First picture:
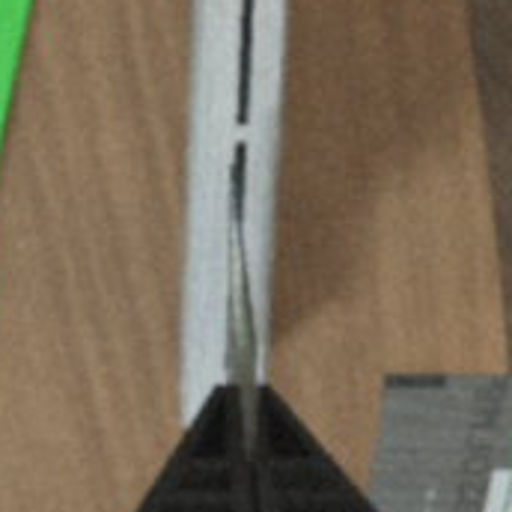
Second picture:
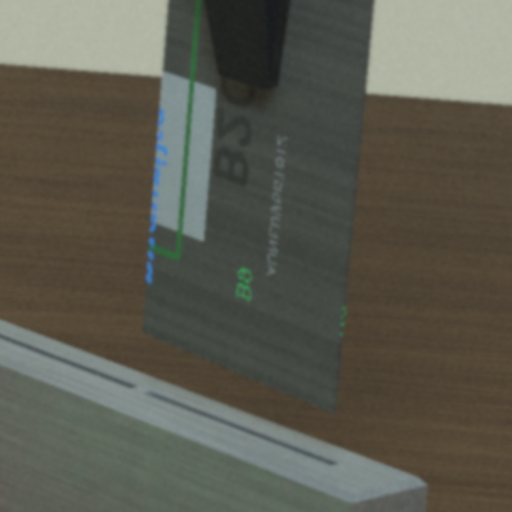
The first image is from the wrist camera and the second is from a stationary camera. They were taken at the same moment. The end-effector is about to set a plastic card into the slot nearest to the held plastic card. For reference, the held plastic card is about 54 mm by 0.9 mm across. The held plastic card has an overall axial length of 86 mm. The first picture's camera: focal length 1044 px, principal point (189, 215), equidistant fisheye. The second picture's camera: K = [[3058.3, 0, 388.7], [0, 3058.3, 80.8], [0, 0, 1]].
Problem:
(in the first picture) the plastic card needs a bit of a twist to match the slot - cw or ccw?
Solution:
cw
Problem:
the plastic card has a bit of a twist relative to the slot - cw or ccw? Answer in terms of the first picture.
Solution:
ccw
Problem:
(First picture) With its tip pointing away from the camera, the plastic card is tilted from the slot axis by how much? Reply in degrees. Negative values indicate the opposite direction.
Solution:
-3
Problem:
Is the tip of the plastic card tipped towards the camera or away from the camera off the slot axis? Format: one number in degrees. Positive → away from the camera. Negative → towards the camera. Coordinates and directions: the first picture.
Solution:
-3
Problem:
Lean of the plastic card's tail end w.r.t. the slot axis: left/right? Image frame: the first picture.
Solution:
left
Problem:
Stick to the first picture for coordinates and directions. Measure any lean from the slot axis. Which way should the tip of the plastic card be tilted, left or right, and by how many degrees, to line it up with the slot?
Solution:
Left, 2 degrees
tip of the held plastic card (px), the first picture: (229, 281)
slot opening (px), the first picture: (235, 261)
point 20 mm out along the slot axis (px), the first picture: (242, 292)
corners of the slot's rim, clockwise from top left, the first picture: (236, 142), (247, 142), (235, 371), (224, 371)
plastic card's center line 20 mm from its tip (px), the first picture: (232, 321)
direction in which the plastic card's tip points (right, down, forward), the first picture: [0.00, -0.34, 0.94]
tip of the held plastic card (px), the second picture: (236, 371)
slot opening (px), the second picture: (238, 426)
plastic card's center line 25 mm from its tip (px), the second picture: (246, 249)
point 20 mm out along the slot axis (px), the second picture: (245, 327)
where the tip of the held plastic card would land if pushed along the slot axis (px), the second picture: (232, 429)
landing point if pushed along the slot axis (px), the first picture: (226, 263)
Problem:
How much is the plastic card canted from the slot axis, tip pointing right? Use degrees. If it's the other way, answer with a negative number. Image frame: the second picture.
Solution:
-1
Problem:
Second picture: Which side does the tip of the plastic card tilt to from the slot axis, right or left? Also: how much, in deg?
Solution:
1 deg left
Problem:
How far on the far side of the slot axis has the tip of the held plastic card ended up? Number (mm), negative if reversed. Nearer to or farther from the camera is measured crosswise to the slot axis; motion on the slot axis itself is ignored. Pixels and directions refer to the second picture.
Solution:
-2.0
